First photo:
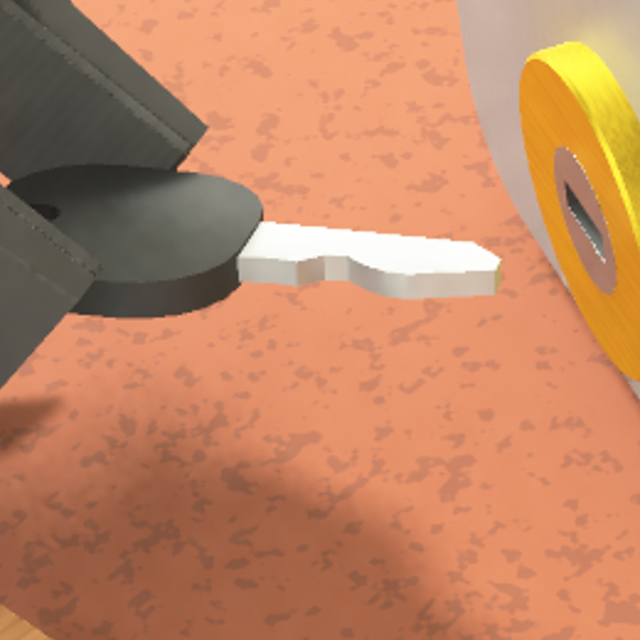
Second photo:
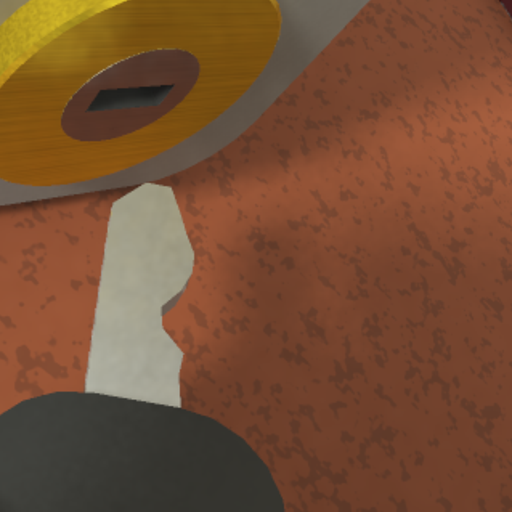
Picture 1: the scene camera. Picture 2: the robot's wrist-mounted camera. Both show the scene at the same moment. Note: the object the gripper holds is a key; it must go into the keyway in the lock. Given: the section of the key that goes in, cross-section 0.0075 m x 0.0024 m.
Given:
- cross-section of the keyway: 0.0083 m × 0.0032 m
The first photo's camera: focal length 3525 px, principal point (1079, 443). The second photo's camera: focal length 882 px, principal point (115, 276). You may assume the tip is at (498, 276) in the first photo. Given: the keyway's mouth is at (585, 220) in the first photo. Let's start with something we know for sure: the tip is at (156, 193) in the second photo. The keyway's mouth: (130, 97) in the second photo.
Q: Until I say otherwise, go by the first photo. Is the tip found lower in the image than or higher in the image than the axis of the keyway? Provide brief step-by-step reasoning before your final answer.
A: Tip at (498, 276), keyway at (585, 220)
Gap along the axis ≈ 8.5 mm
Pushed straight in, it lands at (588, 246)
Its miss has a component of 25.7 px toward the bottom of the picture
Scale that way ≈ 11.57 px/mm
Offset = 25.7 / 11.57 = 2.2 mm
=> Lower
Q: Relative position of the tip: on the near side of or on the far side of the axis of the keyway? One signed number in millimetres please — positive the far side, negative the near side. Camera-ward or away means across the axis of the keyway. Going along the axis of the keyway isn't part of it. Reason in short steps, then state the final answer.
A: The first photo: tip at (498, 276), keyway at (585, 220)
The second photo: tip at (156, 193), keyway at (130, 97)
Let g be the gap along the axis, d the offset away from the first photo's camera, and s the offset downward in the first photo
s ≈ 2.2 mm
In the first photo it looks 8.6 mm out along the axis: 0.97 g + 0.24 d = 8.6
In the second photo it looks -1.7 mm across the axis (right is positive): -1.0 d + 0.02 s = -1.7
Solving: g = 8.4 mm, d = 1.7 mm
=> +1.7
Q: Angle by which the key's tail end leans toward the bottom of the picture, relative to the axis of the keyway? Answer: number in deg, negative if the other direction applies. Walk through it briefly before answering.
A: Tip at (498, 276)
30 mm back along its center line: (154, 242)
If it were straight, that would be at (161, 389)
The difference has a component of 143.4 px toward the top of the picture
At about 11.86 px/mm, that's 143.4 / 11.86 = 12.1 mm
Its tail end leans asin(12.1 / 30) = 24° that way, so its tip points toward the bottom of the picture
=> -24
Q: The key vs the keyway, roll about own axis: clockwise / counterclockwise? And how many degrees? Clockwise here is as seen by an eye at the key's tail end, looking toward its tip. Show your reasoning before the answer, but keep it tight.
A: Across its tip, its midline runs from (498, 264) to (498, 289)
Matched to the keyway, that would run from (497, 266) to (498, 287)
So it's rolled about 17° counterclockwise
=> Counterclockwise, 17 degrees
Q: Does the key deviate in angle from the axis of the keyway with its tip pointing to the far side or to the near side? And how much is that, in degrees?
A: Near side, 25 degrees
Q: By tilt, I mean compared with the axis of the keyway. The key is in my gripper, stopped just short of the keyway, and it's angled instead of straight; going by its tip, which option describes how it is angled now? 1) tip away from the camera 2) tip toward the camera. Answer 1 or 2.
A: 2
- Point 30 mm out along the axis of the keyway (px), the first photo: (252, 330)
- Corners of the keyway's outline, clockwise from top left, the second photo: (100, 89), (175, 83), (158, 104), (85, 111)
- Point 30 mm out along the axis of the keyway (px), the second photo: (279, 403)
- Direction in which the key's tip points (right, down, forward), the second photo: [0.11, -0.81, 0.58]
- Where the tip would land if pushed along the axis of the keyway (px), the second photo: (119, 115)
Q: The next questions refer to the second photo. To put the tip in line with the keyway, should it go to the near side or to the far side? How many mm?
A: Near side, 2.3 mm
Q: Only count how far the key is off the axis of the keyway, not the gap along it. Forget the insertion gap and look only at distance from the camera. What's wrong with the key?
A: Too far from the camera.
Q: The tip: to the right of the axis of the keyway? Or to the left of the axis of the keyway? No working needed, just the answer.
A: Left
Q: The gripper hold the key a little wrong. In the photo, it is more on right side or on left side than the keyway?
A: Left side
